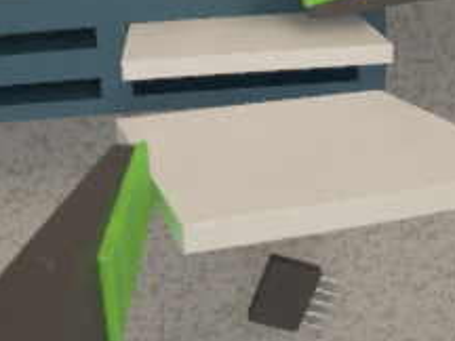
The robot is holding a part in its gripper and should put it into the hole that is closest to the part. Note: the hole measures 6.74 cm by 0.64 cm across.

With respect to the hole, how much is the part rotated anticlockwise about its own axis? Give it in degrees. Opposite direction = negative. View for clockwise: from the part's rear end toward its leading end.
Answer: -1
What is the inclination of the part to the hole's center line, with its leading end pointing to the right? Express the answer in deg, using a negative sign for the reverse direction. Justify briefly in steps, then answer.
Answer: Leading end at [254, 113]
50 mm back along its center line: [336, 174]
If it were straight, that would be at [280, 197]
The difference has a component of 60.3 px to the right
At about 5.53 px/mm, that's 60.3 / 5.53 = 10.9 mm
Its rear end leans asin(10.9 / 50) = 13° that way, so its leading end points to the left
=> -13
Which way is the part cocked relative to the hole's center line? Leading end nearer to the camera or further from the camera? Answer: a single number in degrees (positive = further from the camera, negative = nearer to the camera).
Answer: 0
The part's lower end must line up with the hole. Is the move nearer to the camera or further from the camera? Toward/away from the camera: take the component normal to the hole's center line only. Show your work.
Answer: Leading end at [254, 113], hole at [246, 77]
Gap along the axis ≈ 47.5 mm
Pushed straight in, it lands at [238, 63]
Its miss has a component of 16.0 px nearer to the camera
Scale that way ≈ 3.29 px/mm
Offset = 16.0 / 3.29 = 4.9 mm
=> further
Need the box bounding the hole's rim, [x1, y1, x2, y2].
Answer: [131, 60, 359, 96]
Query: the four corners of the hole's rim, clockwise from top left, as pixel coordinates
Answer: [131, 75], [359, 60], [359, 81], [132, 96]
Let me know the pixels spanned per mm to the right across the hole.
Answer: 3.4
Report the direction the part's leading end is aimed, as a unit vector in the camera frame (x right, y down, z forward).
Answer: [-0.28, -0.25, 0.93]
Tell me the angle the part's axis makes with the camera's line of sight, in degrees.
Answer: 22 degrees
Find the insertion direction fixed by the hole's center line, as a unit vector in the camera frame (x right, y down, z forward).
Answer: [-0.07, -0.33, 0.94]
